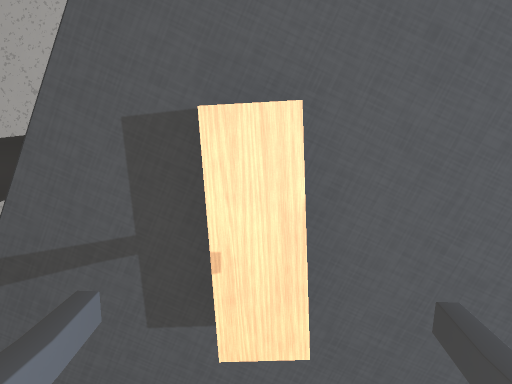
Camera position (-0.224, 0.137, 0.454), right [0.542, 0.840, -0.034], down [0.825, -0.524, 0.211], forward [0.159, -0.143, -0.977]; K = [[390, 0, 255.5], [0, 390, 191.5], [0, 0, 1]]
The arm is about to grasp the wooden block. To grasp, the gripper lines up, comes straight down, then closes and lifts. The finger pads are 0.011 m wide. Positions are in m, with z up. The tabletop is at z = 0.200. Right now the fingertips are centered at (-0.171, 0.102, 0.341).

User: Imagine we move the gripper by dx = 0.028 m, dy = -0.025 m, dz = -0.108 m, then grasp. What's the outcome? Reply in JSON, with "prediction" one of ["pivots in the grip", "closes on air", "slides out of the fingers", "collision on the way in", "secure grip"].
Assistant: {"prediction": "secure grip"}

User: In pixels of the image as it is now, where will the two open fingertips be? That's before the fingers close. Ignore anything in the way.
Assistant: (170, 274) and (344, 279)

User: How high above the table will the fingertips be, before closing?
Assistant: 0.033 m

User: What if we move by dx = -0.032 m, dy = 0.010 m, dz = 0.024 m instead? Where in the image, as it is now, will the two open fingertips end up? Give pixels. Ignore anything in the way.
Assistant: (11, 234) and (451, 246)

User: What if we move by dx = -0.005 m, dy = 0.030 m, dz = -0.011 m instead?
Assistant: (175, 234) and (495, 243)

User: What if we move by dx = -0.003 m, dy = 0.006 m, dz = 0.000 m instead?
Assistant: (108, 291) and (445, 302)

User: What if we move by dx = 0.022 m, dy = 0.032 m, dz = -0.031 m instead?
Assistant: (231, 272) and (503, 280)

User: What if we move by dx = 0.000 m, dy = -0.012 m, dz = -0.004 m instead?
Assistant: (77, 318) and (395, 329)
